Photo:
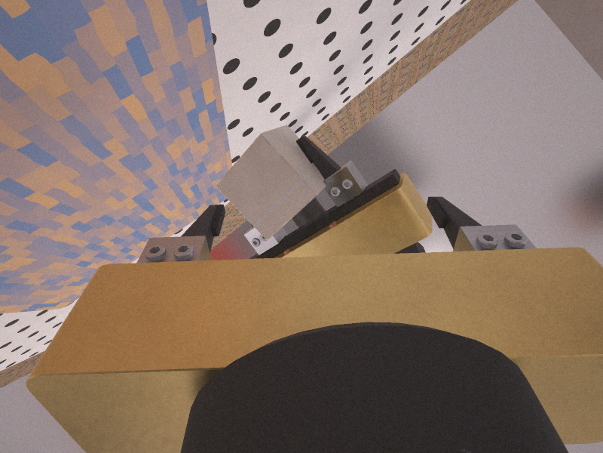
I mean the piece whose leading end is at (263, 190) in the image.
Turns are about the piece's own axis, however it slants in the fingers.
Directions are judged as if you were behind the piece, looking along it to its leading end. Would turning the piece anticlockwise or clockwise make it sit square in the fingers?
anticlockwise

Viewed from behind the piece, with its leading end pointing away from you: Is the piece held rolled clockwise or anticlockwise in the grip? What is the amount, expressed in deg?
clockwise, 8.7°

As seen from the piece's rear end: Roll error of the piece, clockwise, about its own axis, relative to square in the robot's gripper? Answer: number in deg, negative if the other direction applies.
8.7

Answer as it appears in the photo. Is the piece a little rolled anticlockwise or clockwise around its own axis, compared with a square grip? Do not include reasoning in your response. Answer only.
anticlockwise
